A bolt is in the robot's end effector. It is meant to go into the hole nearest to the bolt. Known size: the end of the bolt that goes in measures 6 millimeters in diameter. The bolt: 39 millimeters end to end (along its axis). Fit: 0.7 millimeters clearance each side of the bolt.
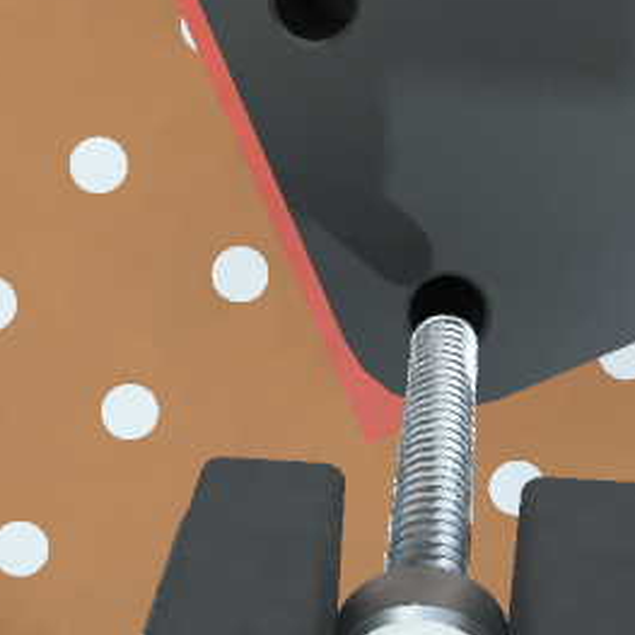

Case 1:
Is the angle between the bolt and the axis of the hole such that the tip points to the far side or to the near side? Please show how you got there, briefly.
If it were straight, the bolt would be seen about 18° from end-on
It's seen about 32° from end-on
Its rear end leans 32 - 18 = 14° to the far side, so its tip points to the near side
Answer: Near side
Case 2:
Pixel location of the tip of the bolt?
(444, 341)
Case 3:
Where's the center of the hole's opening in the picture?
(446, 315)
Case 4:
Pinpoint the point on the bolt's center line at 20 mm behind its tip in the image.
(433, 490)
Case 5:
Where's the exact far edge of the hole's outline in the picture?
(443, 353)
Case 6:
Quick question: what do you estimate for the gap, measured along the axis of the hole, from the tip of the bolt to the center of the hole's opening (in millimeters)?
8.2
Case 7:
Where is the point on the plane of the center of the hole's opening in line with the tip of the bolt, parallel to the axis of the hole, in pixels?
(447, 313)
